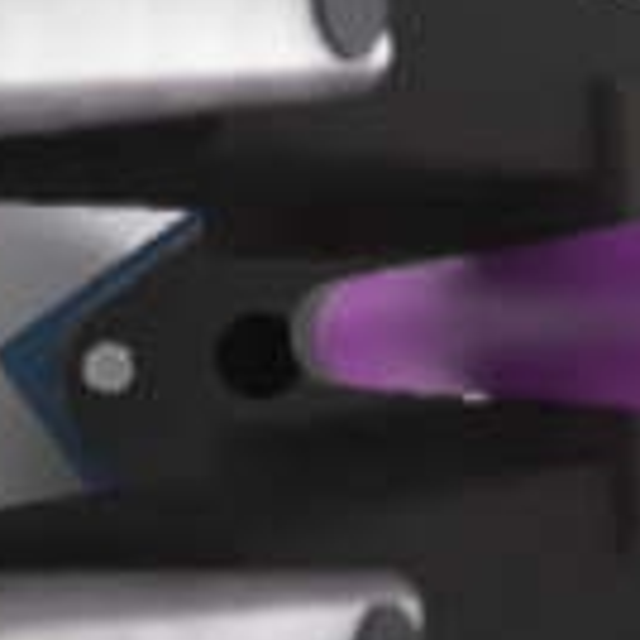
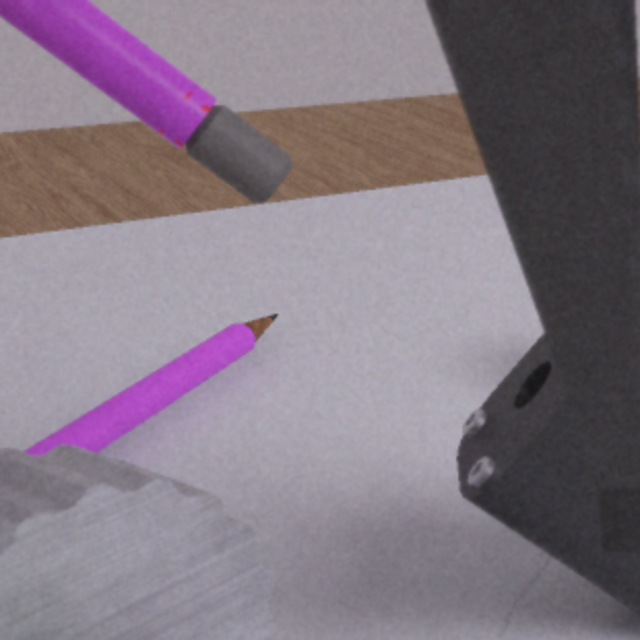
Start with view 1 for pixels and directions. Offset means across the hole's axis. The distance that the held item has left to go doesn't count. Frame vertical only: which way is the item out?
Toward the top
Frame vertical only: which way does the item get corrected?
Toward the bottom
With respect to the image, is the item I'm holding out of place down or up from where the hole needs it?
up
